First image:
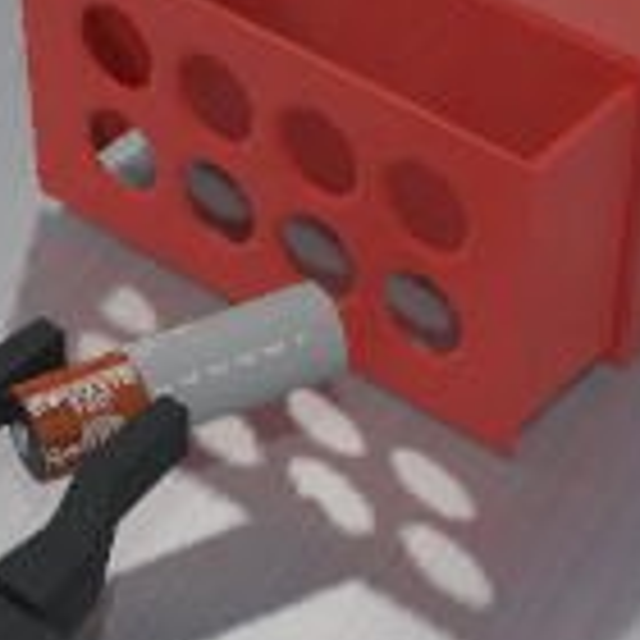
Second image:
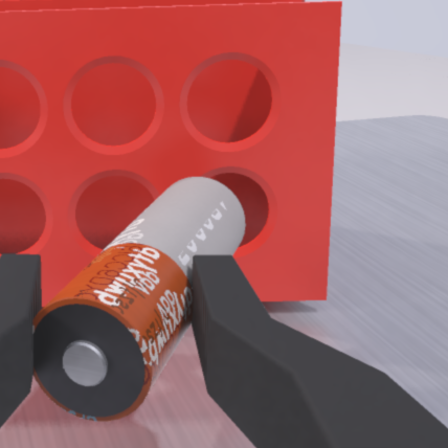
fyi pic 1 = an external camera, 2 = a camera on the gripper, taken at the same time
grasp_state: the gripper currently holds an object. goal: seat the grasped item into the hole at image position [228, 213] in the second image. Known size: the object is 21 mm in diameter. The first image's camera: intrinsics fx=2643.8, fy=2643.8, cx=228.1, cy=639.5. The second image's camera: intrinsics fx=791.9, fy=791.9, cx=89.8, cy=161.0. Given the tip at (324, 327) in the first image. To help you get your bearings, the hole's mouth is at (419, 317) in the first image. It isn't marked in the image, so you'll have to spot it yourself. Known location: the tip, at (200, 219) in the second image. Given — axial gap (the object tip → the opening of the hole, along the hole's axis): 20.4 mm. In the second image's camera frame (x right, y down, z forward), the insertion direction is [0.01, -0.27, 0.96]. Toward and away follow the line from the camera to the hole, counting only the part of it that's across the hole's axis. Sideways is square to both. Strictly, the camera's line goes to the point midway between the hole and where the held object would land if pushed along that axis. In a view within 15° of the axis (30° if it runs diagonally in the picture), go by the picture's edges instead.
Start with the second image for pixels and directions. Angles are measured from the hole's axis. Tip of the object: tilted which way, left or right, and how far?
19° to the right

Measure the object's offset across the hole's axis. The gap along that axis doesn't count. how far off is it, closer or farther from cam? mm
closer, 9 mm

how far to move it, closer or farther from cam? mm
farther, 9 mm

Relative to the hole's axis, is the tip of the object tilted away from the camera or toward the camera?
away

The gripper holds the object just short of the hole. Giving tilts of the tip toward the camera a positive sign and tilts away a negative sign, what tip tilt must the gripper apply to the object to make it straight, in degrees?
+9°
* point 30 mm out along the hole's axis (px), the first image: (330, 392)
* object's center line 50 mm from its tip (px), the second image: (129, 308)
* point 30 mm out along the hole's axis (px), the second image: (249, 258)
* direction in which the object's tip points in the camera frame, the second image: [0.38, -0.24, 0.89]
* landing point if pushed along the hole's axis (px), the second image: (191, 192)
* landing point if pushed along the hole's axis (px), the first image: (384, 277)

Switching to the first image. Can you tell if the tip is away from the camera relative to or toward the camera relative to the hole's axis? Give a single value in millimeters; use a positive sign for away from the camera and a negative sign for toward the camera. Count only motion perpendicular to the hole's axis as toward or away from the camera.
+1

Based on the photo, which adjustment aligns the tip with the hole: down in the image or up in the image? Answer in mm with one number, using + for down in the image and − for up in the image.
+11

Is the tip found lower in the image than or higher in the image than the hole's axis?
higher
